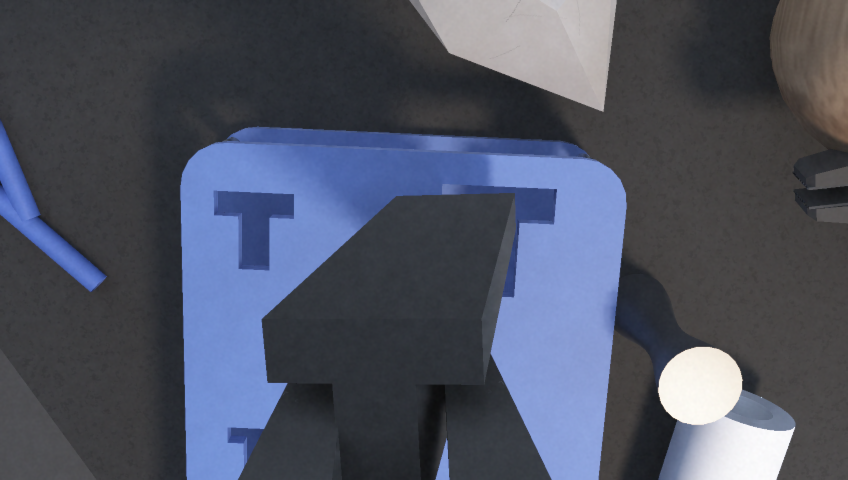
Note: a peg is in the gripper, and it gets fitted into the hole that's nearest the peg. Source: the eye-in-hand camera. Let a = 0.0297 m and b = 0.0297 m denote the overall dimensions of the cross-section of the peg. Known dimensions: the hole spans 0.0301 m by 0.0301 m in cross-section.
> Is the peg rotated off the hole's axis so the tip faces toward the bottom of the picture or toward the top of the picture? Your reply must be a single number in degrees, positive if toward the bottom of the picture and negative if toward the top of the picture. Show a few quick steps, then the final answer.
Tip at (457, 252)
50 mm back along its center line: (429, 310)
If it were straight, that would be at (467, 315)
The difference has a component of 3.8 px toward the top of the picture
At about 4.88 px/mm, that's 3.8 / 4.88 = 0.8 mm
Its rear end leans asin(0.8 / 50) = 1° that way, so its tip points toward the bottom of the picture
Answer: 1
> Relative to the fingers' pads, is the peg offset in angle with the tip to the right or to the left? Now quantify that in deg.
8° right
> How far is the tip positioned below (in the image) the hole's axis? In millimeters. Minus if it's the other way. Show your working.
Tip at (457, 252), hole at (495, 242)
Gap along the axis ≈ 11.2 mm
Pushed straight in, it lands at (455, 242)
Its miss has a component of 0.2 px toward the top of the picture
Scale that way ≈ 3.66 px/mm
Offset = 0.2 / 3.66 = 0.1 mm
Answer: -0.1
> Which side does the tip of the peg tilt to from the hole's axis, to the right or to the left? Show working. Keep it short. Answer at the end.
Tip at (457, 252)
50 mm back along its center line: (429, 310)
If it were straight, that would be at (467, 315)
The difference has a component of 37.5 px to the left
At about 5.12 px/mm, that's 37.5 / 5.12 = 7.3 mm
Its rear end leans asin(7.3 / 50) = 8° that way, so its tip points to the right
Answer: right
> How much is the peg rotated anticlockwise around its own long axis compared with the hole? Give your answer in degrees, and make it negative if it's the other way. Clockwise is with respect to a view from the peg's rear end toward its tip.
6
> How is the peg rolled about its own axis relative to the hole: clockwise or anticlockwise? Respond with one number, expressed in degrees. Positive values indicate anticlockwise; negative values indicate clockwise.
6
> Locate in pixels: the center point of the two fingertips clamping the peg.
(398, 355)
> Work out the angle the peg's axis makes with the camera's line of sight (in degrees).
15
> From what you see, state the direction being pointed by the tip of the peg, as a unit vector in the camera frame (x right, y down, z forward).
[0.15, -0.21, 0.97]
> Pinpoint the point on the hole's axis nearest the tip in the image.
(499, 252)
